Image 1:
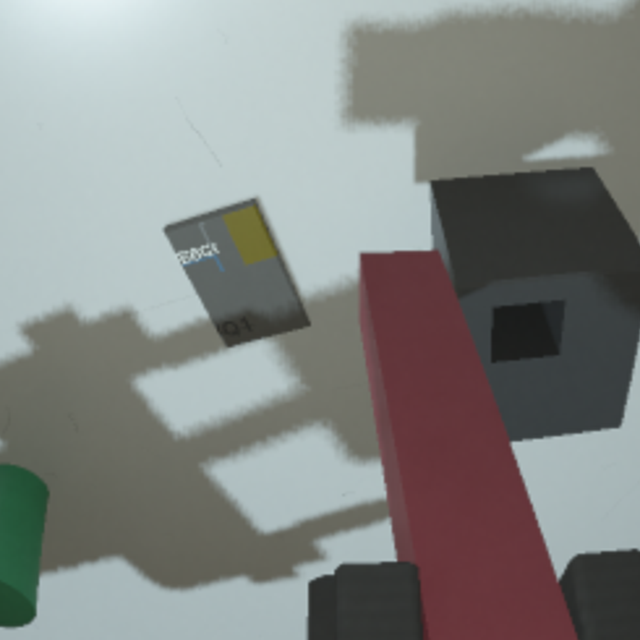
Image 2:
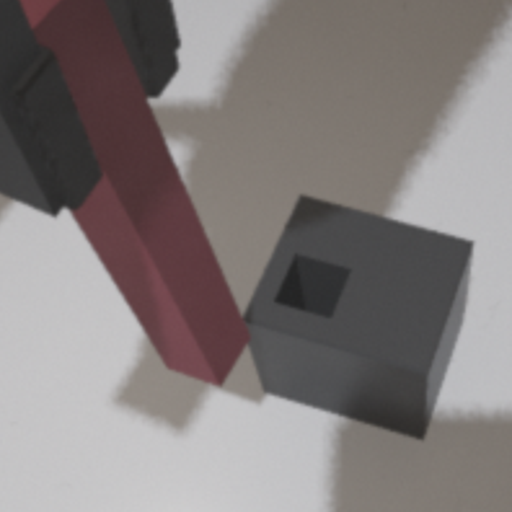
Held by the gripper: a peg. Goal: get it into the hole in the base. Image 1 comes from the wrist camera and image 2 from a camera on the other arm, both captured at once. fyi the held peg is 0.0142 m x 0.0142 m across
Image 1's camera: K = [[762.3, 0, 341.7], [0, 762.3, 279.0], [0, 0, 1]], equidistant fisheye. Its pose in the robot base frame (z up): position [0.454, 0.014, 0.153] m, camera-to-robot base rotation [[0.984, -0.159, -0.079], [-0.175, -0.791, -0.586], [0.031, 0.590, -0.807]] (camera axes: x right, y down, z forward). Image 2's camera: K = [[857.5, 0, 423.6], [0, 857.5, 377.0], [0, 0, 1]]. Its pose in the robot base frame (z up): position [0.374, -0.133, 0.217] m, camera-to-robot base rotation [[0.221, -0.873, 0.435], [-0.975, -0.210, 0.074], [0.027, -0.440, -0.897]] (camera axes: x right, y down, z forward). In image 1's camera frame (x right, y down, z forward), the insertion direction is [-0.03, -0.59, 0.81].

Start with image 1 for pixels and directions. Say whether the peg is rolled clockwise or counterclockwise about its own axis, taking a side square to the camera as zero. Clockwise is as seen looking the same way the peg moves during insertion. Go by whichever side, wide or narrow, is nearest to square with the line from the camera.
Clockwise
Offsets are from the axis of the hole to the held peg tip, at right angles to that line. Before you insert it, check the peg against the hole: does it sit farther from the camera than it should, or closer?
Closer
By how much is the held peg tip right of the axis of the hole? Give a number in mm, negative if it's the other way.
-21.7
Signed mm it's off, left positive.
21.7 mm
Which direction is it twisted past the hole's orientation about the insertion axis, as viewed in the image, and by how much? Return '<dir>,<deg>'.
clockwise,6
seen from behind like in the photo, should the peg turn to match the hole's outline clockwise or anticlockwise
anticlockwise
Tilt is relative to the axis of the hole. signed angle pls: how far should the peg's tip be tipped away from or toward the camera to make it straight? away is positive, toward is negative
-6°
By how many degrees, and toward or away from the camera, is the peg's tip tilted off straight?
6 degrees, away from the camera.
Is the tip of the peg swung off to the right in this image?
No.
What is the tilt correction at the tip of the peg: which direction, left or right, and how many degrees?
Right, 4°
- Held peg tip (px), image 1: (398, 285)
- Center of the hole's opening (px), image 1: (527, 332)
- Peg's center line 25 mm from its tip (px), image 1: (419, 366)
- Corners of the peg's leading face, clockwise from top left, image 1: (359, 252), (438, 249), (434, 317), (359, 320)
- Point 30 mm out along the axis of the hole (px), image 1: (563, 445)
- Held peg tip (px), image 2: (209, 353)
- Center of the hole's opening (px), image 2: (313, 285)
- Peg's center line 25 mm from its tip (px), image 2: (175, 287)
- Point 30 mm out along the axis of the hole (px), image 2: (300, 208)
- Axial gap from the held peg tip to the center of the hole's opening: 1.4 mm
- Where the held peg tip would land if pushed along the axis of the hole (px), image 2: (210, 355)
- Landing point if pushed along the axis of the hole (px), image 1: (397, 281)
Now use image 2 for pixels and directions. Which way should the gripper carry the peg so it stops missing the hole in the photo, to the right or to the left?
It should carry it to the right.
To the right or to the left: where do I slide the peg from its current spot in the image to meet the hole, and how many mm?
To the right, 27.3 mm
